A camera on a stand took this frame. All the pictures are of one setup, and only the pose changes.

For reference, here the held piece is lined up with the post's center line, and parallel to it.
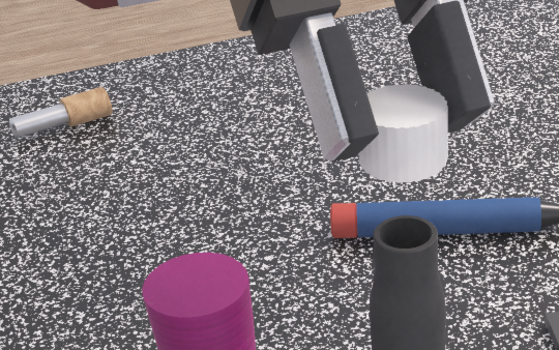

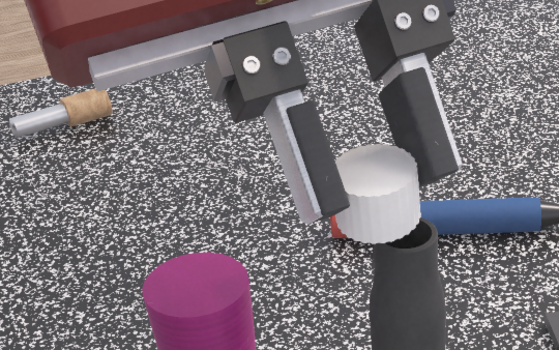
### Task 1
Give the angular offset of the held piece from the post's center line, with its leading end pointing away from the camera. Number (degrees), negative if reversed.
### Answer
5
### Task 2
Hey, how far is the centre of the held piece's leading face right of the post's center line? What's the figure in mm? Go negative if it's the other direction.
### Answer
-7.4
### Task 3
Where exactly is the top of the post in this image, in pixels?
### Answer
(405, 233)
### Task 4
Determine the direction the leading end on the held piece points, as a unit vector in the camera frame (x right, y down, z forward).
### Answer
[0.07, 0.72, 0.69]

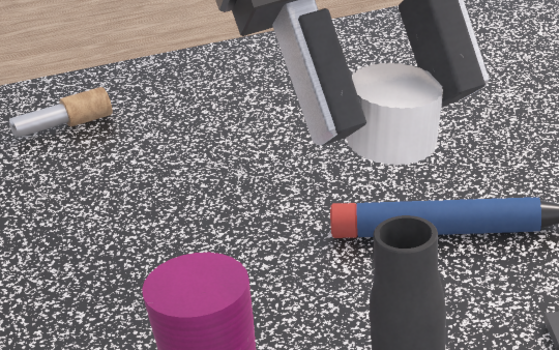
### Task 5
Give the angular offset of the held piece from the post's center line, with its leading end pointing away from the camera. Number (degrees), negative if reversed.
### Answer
1
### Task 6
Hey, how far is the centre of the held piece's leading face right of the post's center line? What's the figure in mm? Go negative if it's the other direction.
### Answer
-3.0
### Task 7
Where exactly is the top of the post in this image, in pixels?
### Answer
(405, 233)
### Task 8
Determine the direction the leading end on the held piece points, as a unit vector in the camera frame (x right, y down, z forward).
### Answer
[-0.08, 0.77, 0.64]

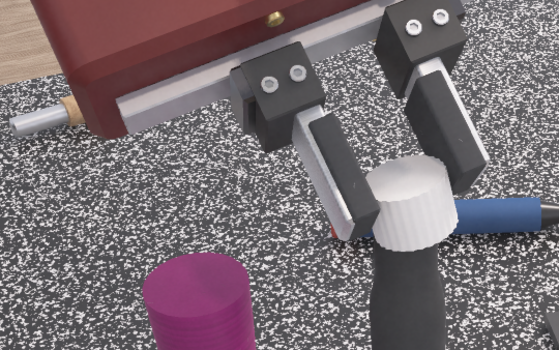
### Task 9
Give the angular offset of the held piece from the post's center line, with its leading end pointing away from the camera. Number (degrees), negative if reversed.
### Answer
-3
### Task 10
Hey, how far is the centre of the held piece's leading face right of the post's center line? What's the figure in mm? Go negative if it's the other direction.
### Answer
3.1
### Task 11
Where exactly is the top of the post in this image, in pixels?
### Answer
(405, 233)
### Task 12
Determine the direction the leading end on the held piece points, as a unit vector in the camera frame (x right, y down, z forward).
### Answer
[0.22, 0.78, 0.58]

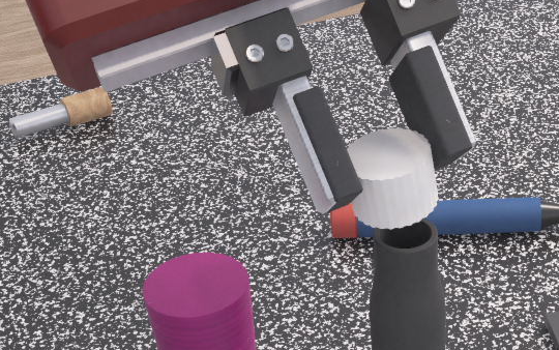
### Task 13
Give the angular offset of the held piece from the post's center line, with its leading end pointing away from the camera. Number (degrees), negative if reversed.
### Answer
4
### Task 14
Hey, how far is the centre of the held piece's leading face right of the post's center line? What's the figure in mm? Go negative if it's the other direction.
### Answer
-2.5
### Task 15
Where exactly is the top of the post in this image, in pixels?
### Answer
(405, 233)
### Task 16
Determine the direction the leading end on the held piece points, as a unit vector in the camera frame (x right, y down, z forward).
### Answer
[0.15, 0.72, 0.67]

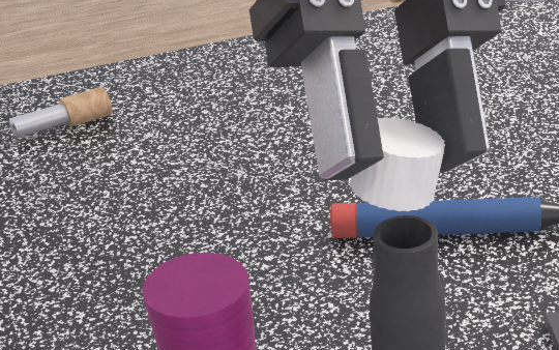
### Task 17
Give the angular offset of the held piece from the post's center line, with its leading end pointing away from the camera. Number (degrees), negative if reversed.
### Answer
-5
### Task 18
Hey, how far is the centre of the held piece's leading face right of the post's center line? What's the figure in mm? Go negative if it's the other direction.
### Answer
-3.4
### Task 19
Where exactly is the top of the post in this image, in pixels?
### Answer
(405, 233)
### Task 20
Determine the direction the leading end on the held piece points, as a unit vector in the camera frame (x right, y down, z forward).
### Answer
[-0.17, 0.81, 0.55]

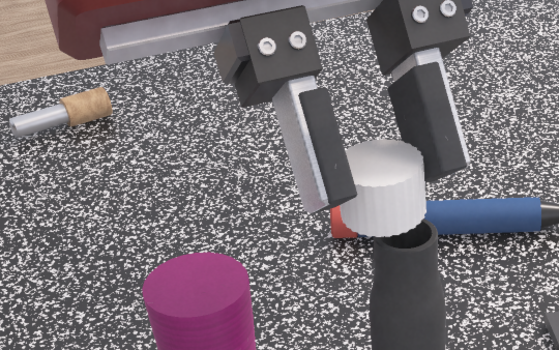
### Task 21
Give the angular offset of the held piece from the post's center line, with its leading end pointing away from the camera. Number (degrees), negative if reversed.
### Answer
1
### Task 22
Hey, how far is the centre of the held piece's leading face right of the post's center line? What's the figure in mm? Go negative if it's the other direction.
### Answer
-5.9
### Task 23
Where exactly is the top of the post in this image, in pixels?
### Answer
(405, 233)
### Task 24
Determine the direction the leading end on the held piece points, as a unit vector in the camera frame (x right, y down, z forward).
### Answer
[0.06, 0.76, 0.64]

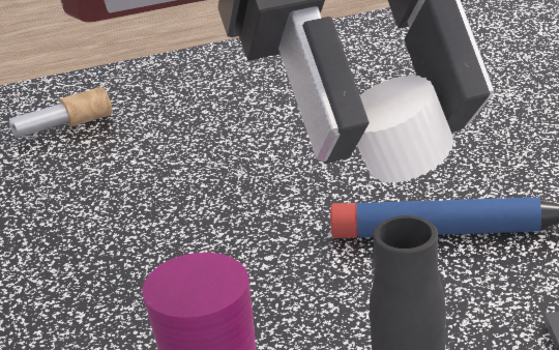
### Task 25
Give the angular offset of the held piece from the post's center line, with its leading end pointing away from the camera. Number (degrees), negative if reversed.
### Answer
3
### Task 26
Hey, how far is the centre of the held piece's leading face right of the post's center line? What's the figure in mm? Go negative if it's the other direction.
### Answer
1.9
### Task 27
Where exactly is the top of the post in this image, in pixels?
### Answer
(405, 233)
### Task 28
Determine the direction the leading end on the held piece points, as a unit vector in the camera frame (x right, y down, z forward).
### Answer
[0.34, 0.70, 0.63]
